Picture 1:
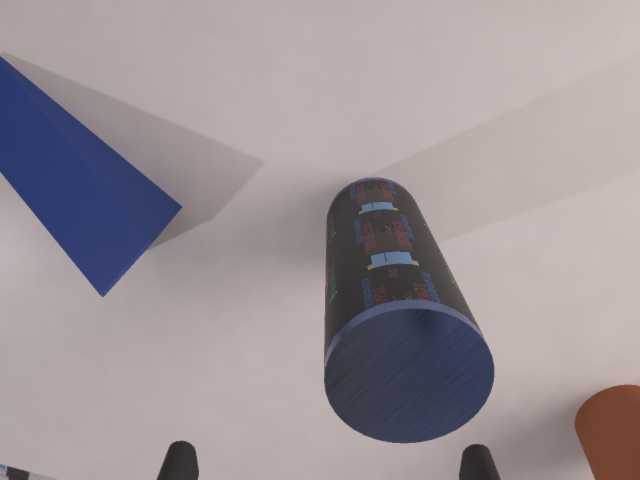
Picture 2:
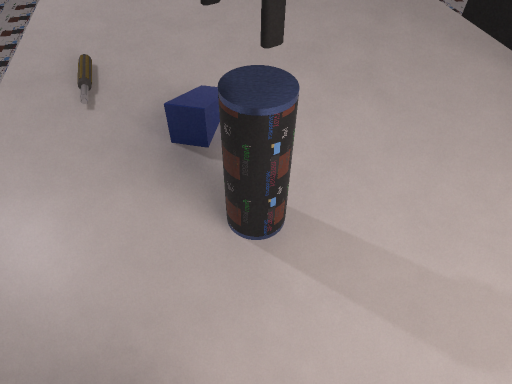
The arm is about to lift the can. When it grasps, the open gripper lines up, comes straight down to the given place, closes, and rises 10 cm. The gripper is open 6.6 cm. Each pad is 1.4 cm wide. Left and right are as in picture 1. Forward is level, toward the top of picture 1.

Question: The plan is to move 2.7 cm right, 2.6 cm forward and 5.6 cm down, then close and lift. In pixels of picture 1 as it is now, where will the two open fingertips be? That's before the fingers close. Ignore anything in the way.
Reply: (312, 269) and (508, 270)

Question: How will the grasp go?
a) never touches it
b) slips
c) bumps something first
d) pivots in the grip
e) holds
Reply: b

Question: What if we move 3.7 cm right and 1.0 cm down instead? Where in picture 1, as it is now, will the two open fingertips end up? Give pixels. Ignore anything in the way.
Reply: (342, 430) and (586, 432)

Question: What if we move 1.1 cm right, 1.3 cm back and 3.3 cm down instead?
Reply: (261, 407) and (463, 409)

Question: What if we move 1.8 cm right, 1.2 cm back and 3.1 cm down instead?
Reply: (282, 409) and (488, 411)

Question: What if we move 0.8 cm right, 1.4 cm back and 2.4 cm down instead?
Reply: (247, 427) and (459, 429)

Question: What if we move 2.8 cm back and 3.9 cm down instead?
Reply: (234, 424) and (422, 426)
